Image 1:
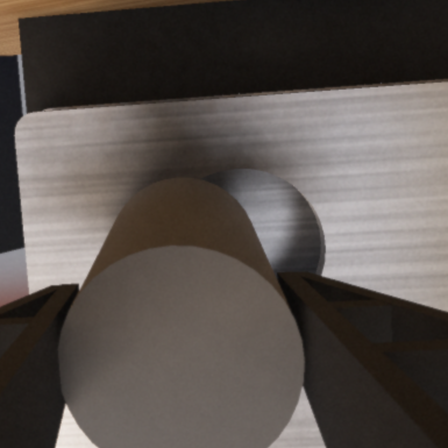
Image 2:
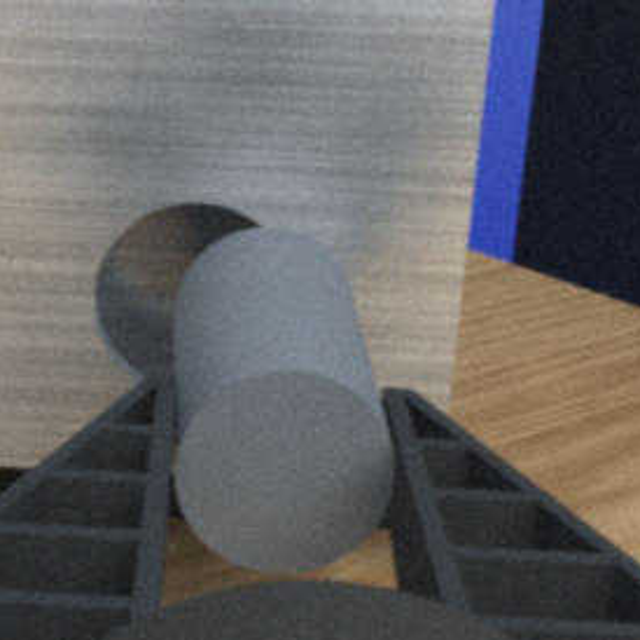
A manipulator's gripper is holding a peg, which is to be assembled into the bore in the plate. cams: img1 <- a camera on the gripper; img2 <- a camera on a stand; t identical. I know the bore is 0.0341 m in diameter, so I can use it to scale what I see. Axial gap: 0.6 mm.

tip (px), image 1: [182, 250]
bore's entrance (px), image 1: [240, 252]
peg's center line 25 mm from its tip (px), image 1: [181, 280]
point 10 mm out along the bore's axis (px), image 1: [244, 263]
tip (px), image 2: [264, 314]
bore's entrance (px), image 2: [195, 303]
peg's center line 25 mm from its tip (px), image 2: [270, 367]
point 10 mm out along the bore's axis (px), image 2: [193, 323]
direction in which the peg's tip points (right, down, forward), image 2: [0.03, -0.43, 0.90]
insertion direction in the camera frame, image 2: [0.06, -0.43, 0.90]
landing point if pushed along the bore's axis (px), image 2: [264, 313]
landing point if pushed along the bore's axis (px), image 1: [182, 249]
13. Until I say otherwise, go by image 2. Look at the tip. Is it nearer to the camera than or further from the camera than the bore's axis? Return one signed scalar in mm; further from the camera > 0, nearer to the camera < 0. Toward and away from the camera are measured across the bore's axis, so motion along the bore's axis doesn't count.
1.8
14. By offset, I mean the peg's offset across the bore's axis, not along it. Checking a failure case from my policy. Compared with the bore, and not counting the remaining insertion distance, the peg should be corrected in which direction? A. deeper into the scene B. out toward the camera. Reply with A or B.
B
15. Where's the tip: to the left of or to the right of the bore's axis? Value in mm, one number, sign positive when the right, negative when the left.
11.5
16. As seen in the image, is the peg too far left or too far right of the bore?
Too far right
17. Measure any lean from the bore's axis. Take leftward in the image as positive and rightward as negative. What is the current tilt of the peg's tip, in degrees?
2°
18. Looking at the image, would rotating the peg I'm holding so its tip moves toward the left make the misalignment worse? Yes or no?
Yes
